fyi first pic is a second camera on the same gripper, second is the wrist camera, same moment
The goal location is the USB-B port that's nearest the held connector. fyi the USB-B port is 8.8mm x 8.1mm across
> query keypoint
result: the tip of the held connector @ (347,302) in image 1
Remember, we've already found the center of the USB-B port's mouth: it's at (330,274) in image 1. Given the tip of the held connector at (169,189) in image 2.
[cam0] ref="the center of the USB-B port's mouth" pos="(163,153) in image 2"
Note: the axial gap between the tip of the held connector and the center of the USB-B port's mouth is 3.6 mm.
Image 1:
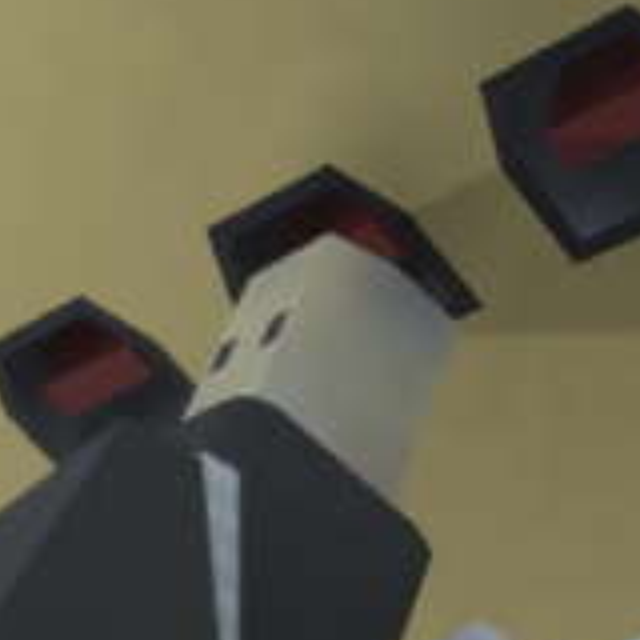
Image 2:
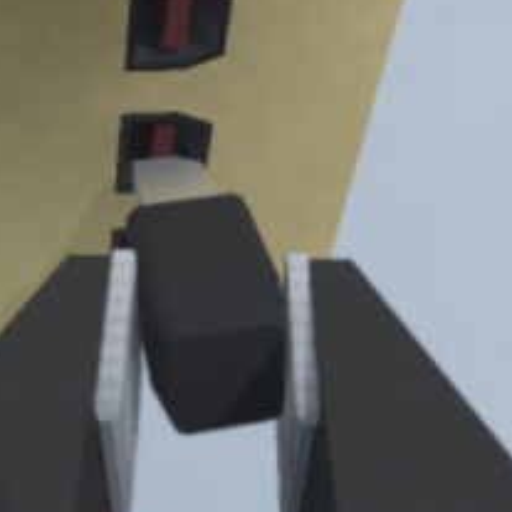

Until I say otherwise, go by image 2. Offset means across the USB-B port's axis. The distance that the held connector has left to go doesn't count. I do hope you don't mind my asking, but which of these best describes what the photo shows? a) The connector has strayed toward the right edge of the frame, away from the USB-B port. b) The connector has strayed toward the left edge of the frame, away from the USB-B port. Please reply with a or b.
b
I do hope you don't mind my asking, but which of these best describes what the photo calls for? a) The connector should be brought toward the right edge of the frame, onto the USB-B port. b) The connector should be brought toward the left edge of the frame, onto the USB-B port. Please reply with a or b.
a
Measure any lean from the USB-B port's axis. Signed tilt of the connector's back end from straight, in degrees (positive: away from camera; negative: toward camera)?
-11°
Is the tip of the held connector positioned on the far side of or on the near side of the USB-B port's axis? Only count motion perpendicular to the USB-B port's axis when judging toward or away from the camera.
Far side
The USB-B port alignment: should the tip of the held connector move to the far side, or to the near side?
Near side
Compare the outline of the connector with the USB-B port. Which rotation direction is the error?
Counterclockwise
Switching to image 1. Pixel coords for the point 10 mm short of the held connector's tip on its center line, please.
(275,469)
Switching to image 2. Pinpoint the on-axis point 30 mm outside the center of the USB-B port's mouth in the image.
(235,372)
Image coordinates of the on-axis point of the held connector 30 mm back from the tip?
(227,378)
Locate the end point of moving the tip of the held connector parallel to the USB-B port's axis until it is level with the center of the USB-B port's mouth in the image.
(162,168)
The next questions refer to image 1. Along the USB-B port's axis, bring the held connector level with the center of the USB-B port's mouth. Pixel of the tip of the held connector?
(364,256)
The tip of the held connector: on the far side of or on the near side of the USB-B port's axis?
Near side
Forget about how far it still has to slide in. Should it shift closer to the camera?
No
